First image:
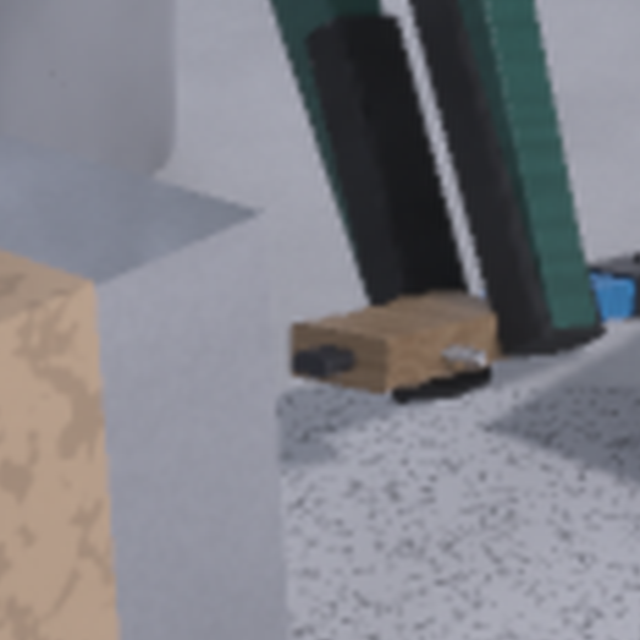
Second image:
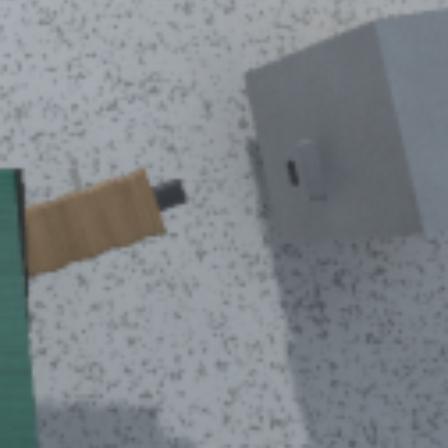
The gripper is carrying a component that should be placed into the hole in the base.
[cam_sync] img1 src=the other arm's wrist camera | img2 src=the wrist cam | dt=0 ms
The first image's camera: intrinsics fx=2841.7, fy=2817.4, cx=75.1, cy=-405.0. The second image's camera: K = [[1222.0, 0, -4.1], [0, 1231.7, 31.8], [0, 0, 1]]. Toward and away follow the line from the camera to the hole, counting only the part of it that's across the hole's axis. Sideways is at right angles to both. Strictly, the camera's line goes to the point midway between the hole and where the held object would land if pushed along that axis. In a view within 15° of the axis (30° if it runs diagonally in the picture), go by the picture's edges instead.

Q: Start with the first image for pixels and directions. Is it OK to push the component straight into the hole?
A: No. Swing the component's tail end 7° up in the image and 14° closer to the camera, pivoting on its tip. Turn it 3° counterclockwise, as seen from its tail end. Shift the component 2.2 mm down in the image and 2.1 mm farther from the camera. Then slide it straight in.

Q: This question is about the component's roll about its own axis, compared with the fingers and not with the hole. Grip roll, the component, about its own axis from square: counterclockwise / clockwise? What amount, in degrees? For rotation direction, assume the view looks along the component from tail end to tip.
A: Can't tell exactly from this view: somewhere between 3° counterclockwise and 41° counterclockwise. I'd look again from closer, or from another side.

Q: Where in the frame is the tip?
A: (308, 364)

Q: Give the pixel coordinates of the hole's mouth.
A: (146, 475)

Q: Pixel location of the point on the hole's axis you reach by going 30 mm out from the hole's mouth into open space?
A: (386, 354)

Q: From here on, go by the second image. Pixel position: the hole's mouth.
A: (292, 173)

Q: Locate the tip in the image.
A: (183, 190)

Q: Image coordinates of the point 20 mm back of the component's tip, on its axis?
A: (55, 233)

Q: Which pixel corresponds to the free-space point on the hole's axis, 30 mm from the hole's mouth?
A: (110, 208)

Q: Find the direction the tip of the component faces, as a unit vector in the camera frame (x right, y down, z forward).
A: [0.95, -0.31, 0.02]

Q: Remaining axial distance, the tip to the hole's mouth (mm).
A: 19.2 mm

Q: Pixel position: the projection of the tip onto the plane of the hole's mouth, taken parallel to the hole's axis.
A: (300, 168)

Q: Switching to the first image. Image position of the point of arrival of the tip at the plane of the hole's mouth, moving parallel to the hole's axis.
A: (149, 443)
